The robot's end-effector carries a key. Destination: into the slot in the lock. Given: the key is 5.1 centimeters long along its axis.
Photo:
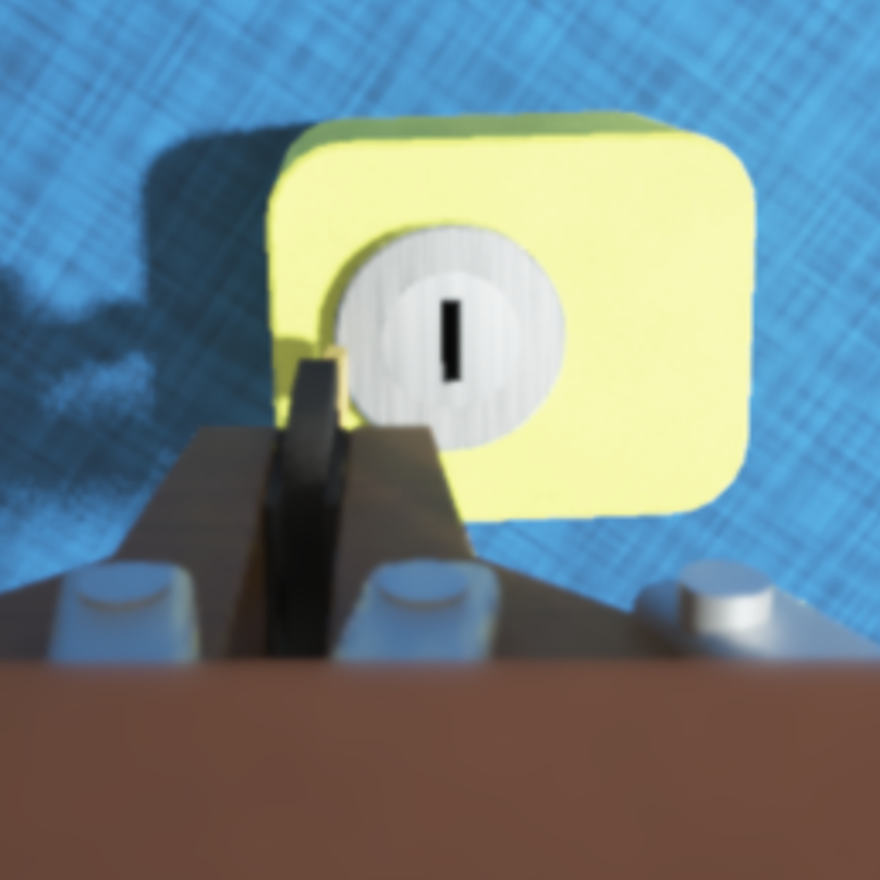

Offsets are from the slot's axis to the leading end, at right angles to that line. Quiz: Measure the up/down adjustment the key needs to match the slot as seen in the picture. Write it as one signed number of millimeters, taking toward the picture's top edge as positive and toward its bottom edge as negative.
+1.7 mm
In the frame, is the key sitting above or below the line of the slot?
Below
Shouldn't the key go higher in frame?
Yes
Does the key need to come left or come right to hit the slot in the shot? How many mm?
Right, 12.1 mm
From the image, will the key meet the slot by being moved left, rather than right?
No
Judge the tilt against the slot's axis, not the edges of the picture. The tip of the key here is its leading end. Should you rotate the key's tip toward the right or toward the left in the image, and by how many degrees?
Toward the left, 2.5°
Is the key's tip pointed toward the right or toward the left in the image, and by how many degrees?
Toward the right, 2.5°
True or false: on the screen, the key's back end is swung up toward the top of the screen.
False
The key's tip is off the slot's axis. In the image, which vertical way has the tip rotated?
Up
